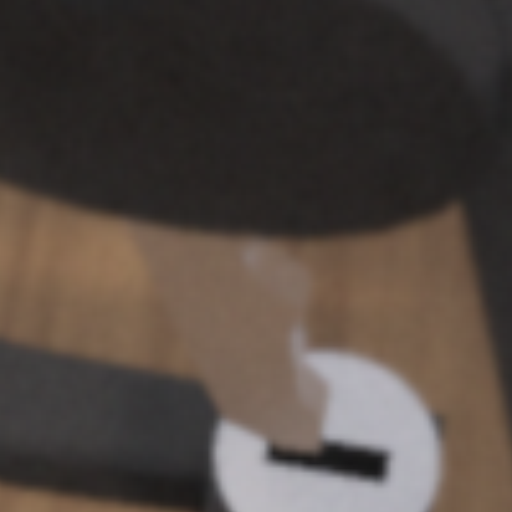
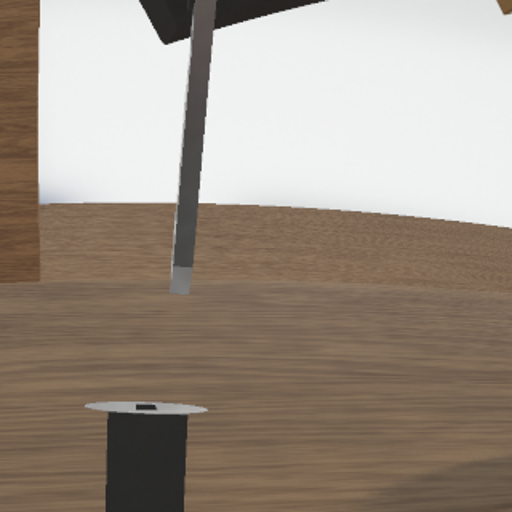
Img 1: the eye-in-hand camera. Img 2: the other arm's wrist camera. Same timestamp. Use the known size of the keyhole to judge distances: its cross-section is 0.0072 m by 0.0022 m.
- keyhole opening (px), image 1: [327, 456]
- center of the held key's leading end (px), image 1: [302, 432]
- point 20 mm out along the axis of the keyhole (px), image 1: [366, 340]
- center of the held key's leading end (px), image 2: [179, 292]
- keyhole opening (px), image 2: [146, 407]
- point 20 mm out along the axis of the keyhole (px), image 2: [154, 218]
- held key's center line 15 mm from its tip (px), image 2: [191, 145]
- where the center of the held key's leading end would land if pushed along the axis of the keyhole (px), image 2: [174, 410]
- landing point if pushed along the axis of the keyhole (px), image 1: [284, 495]
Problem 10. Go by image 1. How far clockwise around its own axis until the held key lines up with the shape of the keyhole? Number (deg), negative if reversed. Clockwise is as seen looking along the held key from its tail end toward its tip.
-1.2
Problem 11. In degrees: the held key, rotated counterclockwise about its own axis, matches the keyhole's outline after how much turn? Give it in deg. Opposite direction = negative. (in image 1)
1.2
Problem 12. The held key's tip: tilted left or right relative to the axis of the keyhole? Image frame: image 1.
right
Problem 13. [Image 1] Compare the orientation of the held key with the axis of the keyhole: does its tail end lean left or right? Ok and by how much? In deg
left, 12.3°
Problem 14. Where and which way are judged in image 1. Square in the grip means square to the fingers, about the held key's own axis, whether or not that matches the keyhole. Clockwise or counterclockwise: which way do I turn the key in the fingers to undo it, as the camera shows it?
counterclockwise
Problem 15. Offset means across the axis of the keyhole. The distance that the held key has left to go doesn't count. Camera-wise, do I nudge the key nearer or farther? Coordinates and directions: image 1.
farther
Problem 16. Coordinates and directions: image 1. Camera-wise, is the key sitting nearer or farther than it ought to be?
nearer
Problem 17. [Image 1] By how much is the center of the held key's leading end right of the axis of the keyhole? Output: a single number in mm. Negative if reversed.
-2
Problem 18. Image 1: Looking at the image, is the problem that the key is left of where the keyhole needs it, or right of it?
It's left of it.
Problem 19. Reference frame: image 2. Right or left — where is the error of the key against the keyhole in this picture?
Right
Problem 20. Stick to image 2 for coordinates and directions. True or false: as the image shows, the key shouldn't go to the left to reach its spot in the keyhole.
False
